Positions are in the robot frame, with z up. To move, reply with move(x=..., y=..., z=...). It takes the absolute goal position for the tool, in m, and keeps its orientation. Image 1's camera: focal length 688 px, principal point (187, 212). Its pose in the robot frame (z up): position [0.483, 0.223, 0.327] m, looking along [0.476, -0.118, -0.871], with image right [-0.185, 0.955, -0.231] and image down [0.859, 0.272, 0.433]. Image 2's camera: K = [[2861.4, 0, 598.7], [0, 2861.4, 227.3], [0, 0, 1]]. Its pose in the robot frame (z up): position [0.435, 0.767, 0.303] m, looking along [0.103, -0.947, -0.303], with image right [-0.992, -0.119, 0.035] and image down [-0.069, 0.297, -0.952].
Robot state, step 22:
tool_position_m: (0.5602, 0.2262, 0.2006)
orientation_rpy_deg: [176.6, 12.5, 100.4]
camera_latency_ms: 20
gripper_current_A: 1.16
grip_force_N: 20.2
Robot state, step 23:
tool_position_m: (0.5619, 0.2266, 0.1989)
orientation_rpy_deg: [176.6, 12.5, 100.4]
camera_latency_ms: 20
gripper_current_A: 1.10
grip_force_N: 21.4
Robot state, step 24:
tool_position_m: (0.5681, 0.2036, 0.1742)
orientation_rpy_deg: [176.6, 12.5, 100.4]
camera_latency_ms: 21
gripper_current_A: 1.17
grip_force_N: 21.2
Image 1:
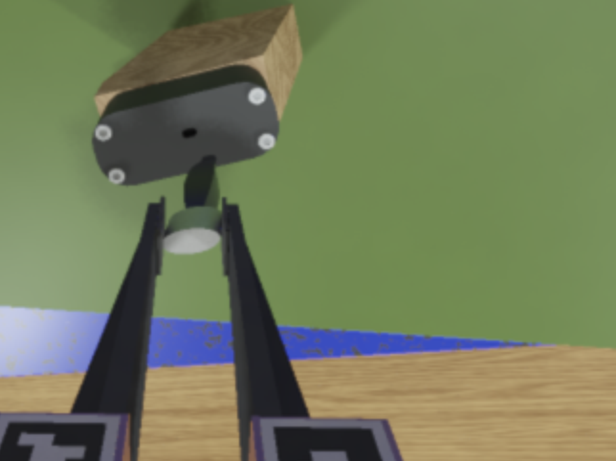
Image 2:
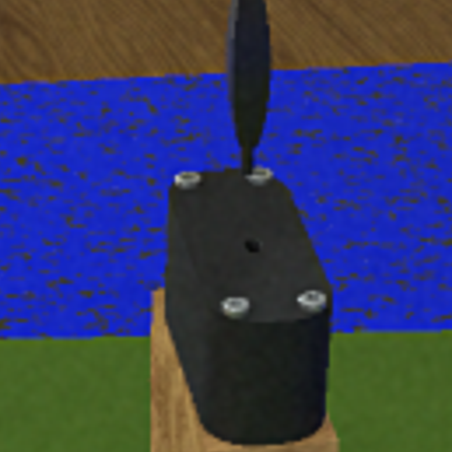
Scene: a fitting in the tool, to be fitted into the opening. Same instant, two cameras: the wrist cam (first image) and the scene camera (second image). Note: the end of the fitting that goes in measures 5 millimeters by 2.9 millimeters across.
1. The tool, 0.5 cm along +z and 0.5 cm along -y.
move(x=0.5681, y=0.1986, z=0.1792)
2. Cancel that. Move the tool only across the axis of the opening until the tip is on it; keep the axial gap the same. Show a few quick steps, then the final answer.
Now at (0.5681, 0.2036, 0.1742)
Move by (-0.0008, -0.0067, 0.0013)
x: 0.5681 - 0.0008 = 0.5673
y: 0.2036 - 0.0067 = 0.1969
z: 0.1742 + 0.0013 = 0.1755
=> move(x=0.5673, y=0.1969, z=0.1755)
